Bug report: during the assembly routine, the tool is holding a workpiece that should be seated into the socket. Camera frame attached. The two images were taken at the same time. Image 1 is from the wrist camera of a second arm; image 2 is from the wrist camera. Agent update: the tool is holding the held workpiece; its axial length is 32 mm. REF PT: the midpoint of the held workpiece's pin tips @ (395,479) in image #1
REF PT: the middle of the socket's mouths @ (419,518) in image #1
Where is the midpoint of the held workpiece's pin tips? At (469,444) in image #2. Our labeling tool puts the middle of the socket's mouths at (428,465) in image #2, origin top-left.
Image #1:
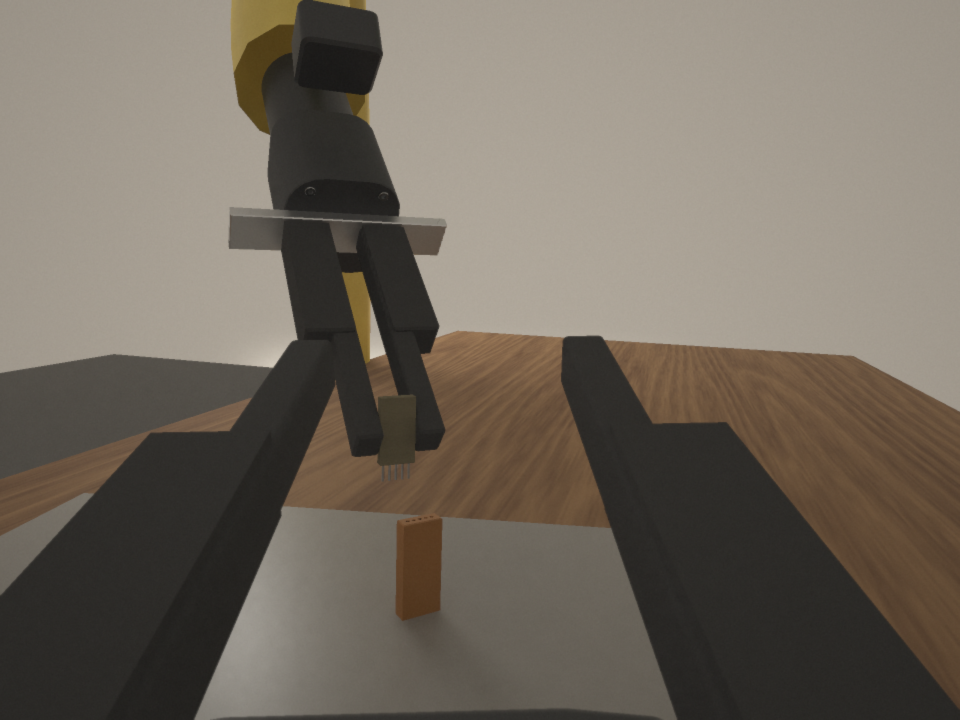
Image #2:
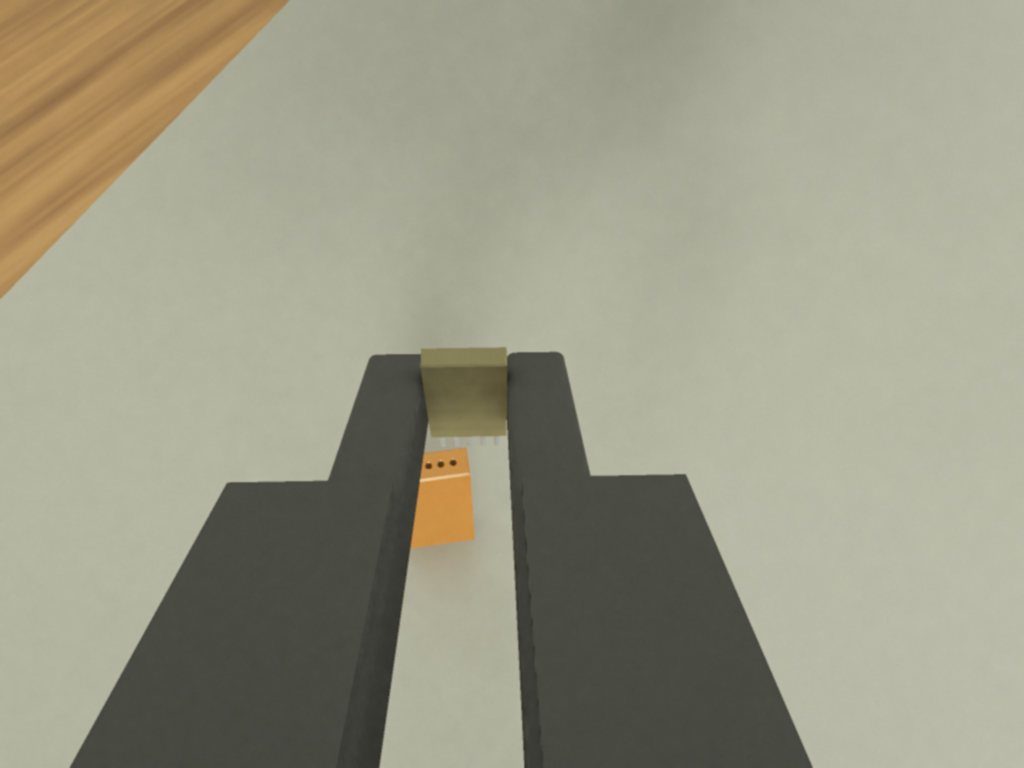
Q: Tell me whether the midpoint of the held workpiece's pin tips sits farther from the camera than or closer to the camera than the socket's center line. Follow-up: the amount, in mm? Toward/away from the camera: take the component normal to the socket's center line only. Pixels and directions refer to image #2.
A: 3.8 mm closer

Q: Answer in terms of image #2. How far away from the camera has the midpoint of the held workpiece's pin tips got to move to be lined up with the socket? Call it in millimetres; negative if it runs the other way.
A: 3.8

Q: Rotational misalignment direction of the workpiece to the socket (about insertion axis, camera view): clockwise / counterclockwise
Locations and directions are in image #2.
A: clockwise

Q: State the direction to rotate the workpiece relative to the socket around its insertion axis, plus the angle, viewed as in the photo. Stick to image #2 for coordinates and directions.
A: counterclockwise, 7°

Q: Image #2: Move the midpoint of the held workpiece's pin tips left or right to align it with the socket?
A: left

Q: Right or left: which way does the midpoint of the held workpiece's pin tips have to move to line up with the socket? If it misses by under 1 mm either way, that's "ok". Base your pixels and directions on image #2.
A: left
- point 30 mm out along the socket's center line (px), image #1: (421,443)
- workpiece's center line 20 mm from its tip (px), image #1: (396,428)
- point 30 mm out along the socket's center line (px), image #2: (417,395)
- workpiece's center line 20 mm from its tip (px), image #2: (466,393)
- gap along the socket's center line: 15.8 mm
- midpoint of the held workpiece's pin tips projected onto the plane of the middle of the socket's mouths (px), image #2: (472,477)
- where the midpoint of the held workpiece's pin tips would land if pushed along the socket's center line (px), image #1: (395,519)

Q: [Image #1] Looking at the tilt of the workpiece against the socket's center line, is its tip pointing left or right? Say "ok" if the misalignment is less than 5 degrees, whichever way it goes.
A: ok

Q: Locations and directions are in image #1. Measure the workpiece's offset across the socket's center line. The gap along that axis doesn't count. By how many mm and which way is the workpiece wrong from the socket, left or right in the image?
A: 9.4 mm left

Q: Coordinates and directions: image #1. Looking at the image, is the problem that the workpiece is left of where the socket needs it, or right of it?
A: It's left of it.
